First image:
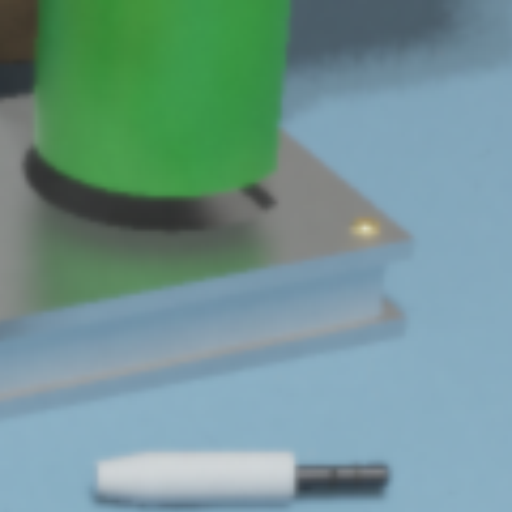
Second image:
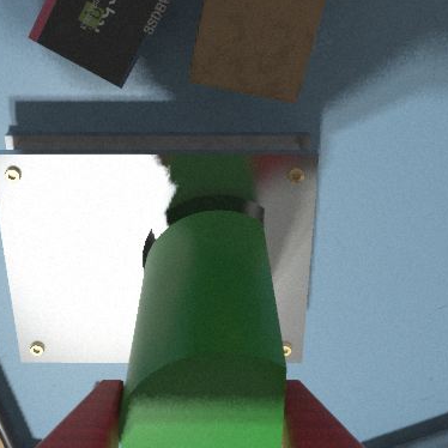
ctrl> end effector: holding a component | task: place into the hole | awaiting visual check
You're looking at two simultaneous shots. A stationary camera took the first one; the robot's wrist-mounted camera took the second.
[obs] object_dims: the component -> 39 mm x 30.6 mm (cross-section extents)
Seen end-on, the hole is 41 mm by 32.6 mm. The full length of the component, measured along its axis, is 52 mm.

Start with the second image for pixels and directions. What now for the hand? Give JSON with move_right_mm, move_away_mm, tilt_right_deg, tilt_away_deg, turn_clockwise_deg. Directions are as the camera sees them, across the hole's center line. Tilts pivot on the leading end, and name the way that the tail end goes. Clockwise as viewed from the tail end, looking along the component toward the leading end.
{"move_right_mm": -0.1, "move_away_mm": -0.6, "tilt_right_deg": 0, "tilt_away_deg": 0, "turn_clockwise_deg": 0}
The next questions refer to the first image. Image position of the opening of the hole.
[156, 170]
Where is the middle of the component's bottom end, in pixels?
[161, 139]
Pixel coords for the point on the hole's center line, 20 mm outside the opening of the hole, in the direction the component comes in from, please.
[164, 47]
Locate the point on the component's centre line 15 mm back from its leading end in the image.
[167, 46]
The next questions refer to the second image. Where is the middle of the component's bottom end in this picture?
[218, 275]
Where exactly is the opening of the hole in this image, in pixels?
[217, 262]
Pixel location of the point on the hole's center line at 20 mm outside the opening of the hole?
[218, 308]
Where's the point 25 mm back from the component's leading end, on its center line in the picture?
[220, 338]
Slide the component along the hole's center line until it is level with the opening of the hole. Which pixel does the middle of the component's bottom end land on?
[218, 263]
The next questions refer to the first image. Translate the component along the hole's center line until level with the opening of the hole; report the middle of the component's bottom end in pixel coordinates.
[159, 172]
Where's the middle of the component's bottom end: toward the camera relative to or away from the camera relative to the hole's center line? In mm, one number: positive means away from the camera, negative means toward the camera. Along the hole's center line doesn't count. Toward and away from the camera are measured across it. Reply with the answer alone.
-0.4
